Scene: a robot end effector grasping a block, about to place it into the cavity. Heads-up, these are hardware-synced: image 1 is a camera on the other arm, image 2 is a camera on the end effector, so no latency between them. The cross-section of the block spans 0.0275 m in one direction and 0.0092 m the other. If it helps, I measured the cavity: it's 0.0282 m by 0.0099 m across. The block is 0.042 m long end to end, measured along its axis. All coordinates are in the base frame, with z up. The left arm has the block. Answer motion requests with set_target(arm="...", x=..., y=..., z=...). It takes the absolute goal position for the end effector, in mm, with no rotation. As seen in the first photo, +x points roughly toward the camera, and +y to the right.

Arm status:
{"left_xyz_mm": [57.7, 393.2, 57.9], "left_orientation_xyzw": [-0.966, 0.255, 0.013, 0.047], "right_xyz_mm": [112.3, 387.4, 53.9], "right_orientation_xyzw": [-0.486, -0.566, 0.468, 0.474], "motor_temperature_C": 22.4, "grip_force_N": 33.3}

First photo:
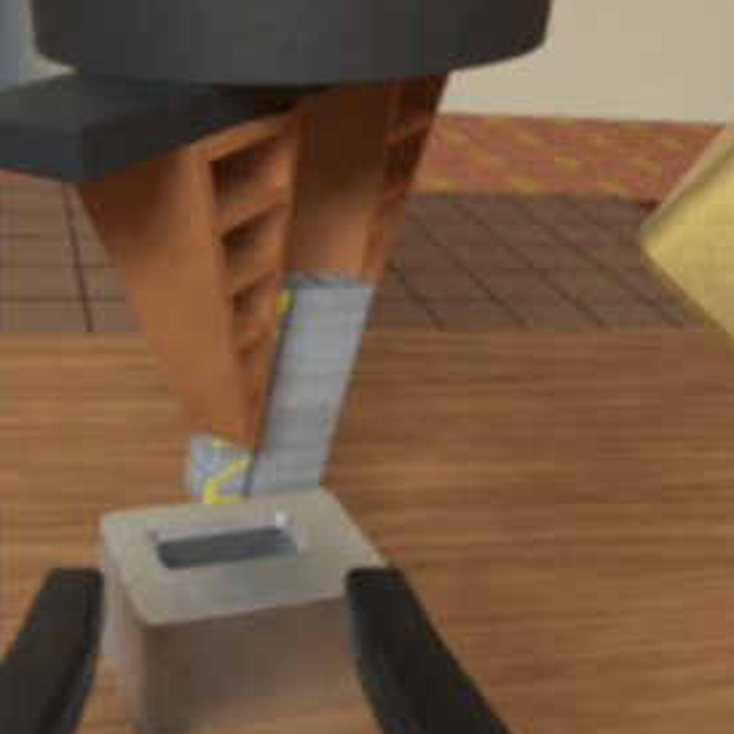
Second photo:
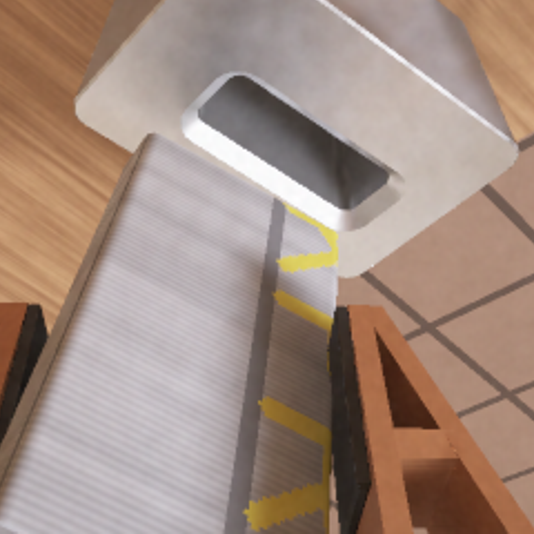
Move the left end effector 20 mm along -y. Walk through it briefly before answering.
Now at [57.7, 393.2, 57.9]
Move by [0.0, -20.0, 0.0]
x: 57.7 + 0.0 = 57.7
y: 393.2 - 20.0 = 373.2
z: 57.9 + 0.0 = 57.9
Answer: set_target(arm="left", x=57.7, y=373.2, z=57.9)
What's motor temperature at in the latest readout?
22.4 C
